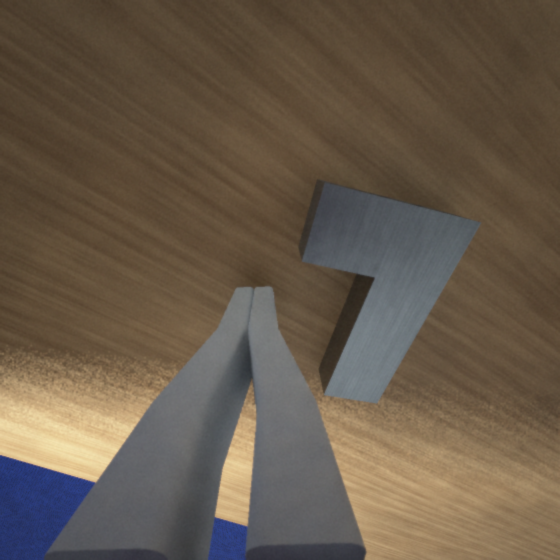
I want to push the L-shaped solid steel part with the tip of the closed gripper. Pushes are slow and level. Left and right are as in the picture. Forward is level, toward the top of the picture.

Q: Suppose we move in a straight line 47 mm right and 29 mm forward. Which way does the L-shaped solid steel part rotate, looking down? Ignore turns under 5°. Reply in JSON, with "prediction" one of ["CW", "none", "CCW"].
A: {"prediction": "CW"}
